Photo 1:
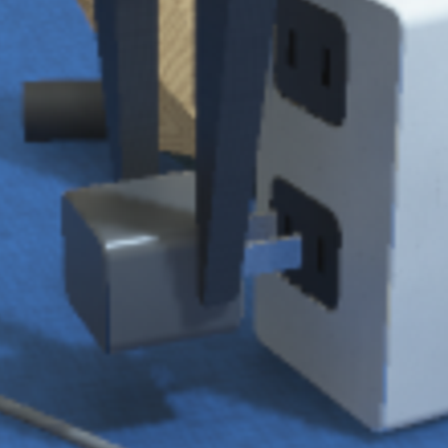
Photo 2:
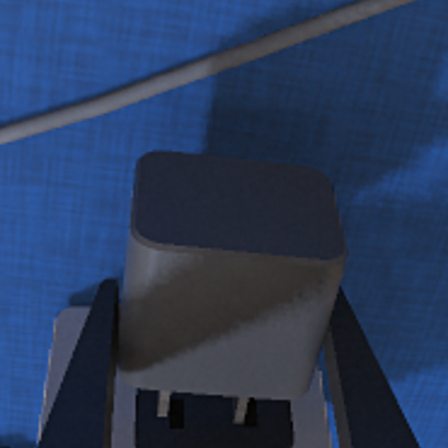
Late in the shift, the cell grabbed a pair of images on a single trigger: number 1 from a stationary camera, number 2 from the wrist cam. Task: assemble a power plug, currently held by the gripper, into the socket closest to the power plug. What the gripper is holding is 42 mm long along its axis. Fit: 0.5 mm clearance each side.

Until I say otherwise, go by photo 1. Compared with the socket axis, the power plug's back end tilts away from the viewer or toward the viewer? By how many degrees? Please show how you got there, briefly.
If it were straight, the power plug would be seen about 62° from end-on
It's seen about 70° from end-on
Its back end leans 70 - 62 = 8° away from the viewer, so its tip points toward the viewer
=> away, 8°
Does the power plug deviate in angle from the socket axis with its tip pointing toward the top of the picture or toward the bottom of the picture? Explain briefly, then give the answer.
Tip at (288, 237)
30 mm back along its center line: (143, 262)
If it were straight, that would be at (152, 270)
The difference has a component of 10.0 px toward the top of the picture
At about 5.21 px/mm, that's 10.0 / 5.21 = 1.9 mm
Its back end leans asin(1.9 / 30) = 4° that way, so its tip points toward the bottom of the picture
=> down
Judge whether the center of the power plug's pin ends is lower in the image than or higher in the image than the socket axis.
higher
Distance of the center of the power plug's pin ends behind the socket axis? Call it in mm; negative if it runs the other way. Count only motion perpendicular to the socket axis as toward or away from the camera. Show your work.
Photo 1: tip at (288, 237), socket at (303, 243)
Photo 2: tip at (199, 407), socket at (213, 412)
Let g be the gap along the axis, d the offset away from photo 1's camera, and s the offset downward in photo 1
s ≈ -1.8 mm
In photo 1 it looks 2.6 mm out along the axis: 0.88 g + 0.47 d = 2.6
In photo 2 it looks -2.3 mm across the axis (right is positive): 0.88 d - 0.48 s = -2.3
Solving: g = 4.9 mm, d = -3.6 mm
=> -3.6
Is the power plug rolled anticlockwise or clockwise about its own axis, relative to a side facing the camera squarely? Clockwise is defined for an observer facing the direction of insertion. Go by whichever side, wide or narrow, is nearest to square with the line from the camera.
clockwise
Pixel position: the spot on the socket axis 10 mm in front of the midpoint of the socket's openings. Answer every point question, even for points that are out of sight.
(259, 254)
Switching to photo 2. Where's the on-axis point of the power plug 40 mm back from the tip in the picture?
(236, 214)
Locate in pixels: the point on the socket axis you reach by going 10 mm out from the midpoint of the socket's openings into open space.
(212, 372)
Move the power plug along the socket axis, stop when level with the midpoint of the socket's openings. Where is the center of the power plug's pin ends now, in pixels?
(200, 426)
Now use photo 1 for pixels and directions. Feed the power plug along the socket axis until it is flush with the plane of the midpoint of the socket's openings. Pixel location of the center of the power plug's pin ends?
(310, 232)
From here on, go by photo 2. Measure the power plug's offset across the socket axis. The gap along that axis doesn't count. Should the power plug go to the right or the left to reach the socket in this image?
The right
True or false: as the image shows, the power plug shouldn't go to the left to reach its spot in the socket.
True
